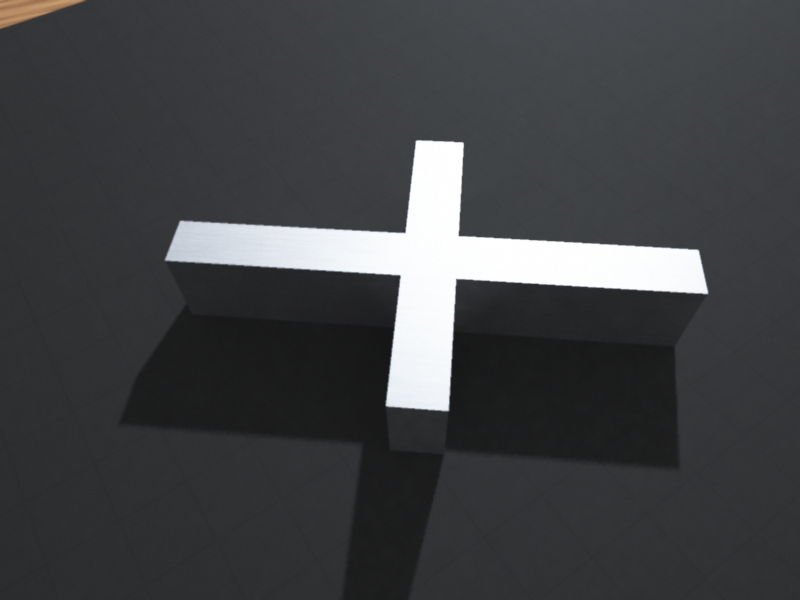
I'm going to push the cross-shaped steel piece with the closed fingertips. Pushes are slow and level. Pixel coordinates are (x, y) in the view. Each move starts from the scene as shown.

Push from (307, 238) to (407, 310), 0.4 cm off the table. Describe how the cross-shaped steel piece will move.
It slides, and turns counterclockwise by about 10° (seen from above).

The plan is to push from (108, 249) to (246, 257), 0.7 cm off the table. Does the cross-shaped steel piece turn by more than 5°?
No.

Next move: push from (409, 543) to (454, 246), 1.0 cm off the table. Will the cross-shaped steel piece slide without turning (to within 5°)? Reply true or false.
false

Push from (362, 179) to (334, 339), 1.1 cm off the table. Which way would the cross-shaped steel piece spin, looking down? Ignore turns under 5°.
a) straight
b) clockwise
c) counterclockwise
c

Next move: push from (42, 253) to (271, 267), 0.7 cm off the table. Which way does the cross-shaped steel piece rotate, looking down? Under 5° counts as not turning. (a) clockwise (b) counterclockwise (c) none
c

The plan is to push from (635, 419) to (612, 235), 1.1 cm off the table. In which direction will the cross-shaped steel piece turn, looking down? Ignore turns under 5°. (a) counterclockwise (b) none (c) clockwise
a
